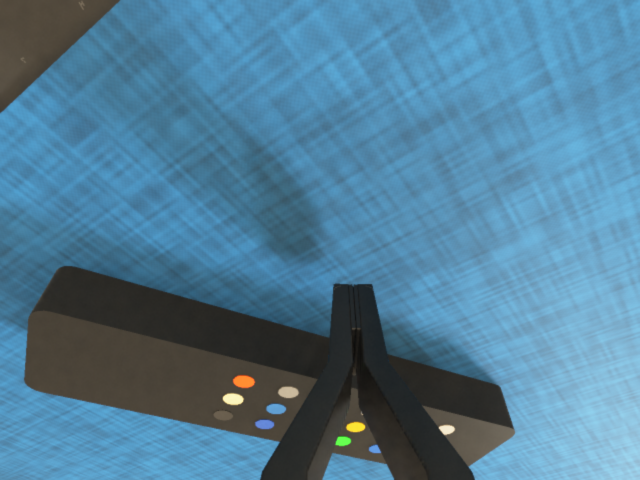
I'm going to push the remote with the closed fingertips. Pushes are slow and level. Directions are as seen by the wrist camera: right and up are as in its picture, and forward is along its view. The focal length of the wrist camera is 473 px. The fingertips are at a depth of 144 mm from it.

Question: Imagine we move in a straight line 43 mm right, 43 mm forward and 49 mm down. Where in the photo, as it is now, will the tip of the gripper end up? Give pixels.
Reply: [453, 417]

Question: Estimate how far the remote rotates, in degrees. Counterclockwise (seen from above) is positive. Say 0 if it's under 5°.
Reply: -12
